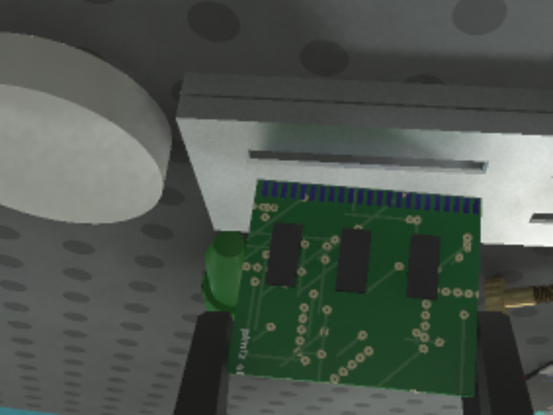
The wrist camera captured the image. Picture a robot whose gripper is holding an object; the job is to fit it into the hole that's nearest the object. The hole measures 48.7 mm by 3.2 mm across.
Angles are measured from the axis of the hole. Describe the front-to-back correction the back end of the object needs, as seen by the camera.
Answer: Leaning toward the camera

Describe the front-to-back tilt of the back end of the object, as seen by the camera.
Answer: Leaning away from the camera

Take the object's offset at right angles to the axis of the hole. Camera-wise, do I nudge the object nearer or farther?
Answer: nearer

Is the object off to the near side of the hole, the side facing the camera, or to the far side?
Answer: far

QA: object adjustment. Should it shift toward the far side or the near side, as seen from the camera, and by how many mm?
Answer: Near side, 4 mm

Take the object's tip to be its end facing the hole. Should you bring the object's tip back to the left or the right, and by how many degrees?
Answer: The left, 3°

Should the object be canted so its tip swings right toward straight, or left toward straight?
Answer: Left

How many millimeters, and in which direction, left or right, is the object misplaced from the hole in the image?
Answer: 1 mm, right

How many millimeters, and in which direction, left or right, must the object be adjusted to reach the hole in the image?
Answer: 1 mm, left
